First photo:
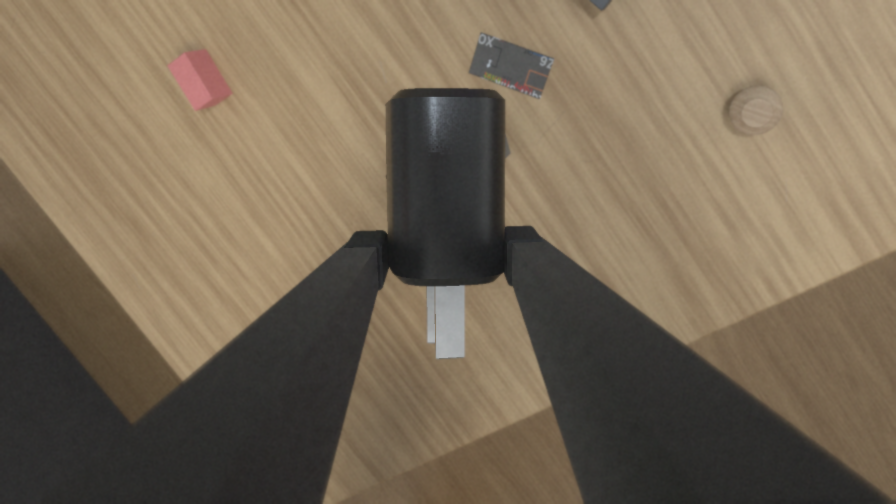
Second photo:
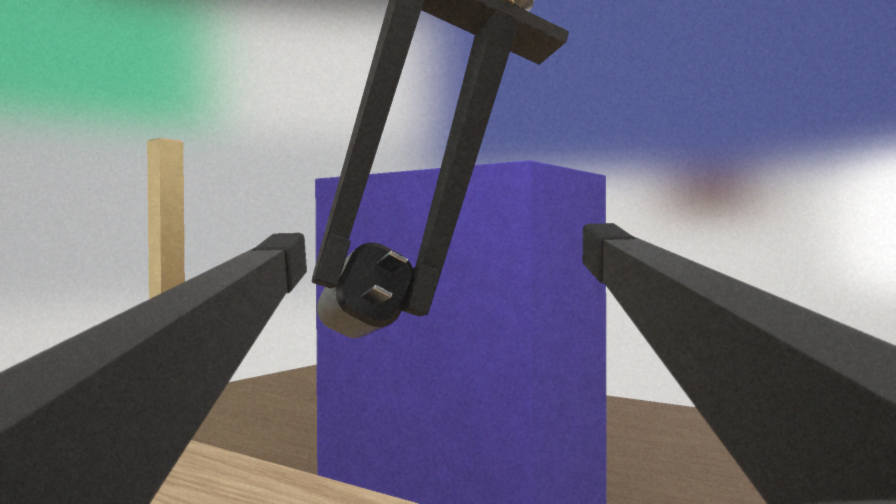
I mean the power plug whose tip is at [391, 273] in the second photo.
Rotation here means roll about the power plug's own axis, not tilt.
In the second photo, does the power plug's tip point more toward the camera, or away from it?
Toward

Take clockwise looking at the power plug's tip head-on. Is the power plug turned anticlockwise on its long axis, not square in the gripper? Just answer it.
No
